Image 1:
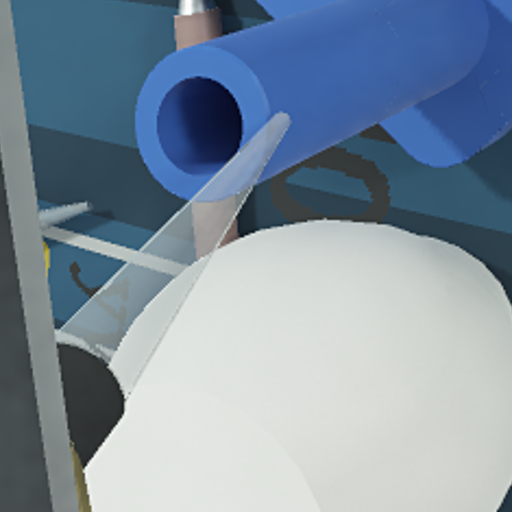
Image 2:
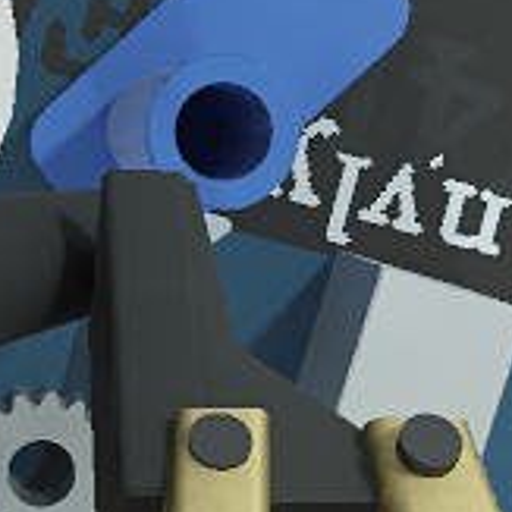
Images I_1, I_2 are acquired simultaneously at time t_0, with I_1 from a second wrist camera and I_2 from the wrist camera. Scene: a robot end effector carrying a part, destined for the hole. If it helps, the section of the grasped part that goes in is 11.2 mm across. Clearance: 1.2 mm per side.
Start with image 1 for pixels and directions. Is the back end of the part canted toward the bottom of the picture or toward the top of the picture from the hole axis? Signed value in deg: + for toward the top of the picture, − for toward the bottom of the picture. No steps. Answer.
-19
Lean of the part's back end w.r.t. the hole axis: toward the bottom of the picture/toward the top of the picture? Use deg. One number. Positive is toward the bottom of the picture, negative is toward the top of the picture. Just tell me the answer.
19
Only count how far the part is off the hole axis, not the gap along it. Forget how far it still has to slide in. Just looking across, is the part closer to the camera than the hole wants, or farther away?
closer
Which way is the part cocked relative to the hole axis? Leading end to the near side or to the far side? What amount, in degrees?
near side, 7 deg
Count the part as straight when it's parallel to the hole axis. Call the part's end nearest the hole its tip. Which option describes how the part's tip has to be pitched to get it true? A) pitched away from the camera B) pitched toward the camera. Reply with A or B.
A
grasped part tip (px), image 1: (282, 119)
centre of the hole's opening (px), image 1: (198, 127)
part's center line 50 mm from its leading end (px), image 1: (90, 367)
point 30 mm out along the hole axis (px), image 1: (73, 177)
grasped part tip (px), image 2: (223, 225)
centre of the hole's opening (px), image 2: (223, 131)
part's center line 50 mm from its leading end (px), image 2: (121, 245)
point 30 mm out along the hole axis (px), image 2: (259, 132)
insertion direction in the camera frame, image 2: [-0.11, -0.10, 0.99]
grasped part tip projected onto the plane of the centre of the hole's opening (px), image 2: (223, 225)
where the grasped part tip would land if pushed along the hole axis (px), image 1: (284, 118)
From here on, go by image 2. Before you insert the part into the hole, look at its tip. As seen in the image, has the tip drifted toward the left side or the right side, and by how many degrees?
The right side, 21 degrees
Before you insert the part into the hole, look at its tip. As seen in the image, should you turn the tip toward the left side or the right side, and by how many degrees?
The left side, 21 degrees
